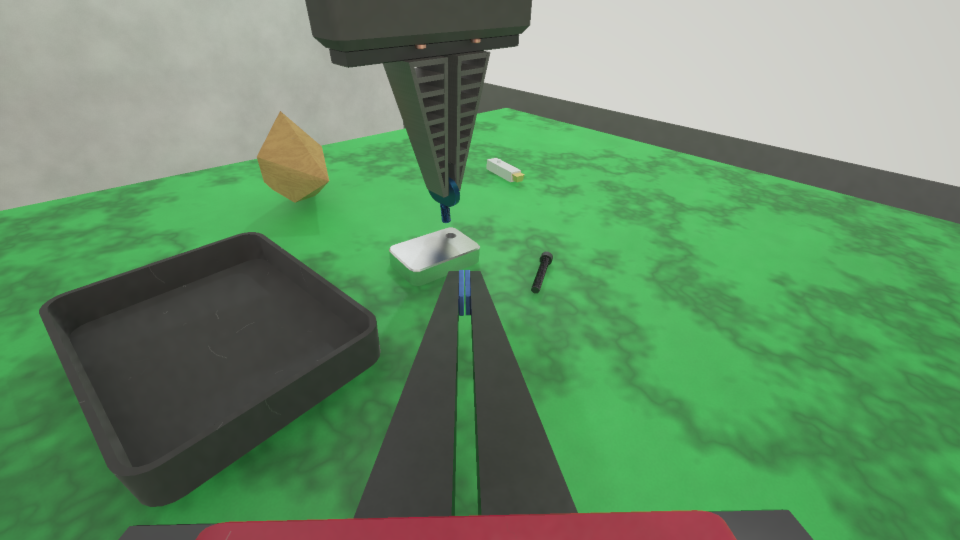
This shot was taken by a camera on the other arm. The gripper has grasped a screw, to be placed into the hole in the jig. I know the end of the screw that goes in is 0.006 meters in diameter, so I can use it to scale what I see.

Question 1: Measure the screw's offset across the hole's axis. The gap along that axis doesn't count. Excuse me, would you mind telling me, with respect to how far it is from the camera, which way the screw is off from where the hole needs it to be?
Too far from the camera
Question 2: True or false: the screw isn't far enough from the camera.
False
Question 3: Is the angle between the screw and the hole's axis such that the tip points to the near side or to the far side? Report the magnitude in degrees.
2° to the far side
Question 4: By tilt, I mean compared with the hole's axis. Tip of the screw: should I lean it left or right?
Left.
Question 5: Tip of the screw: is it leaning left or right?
Right.
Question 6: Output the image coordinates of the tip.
[446, 221]
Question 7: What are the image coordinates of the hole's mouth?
[450, 235]
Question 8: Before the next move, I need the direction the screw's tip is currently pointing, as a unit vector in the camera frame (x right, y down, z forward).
[0.05, 0.79, 0.60]
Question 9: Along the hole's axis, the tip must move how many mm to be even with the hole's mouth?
5.8 mm
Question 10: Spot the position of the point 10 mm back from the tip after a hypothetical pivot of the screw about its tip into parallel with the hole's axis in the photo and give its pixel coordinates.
[446, 206]
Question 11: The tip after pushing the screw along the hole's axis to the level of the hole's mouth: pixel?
[446, 229]
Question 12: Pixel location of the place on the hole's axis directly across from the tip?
[451, 227]
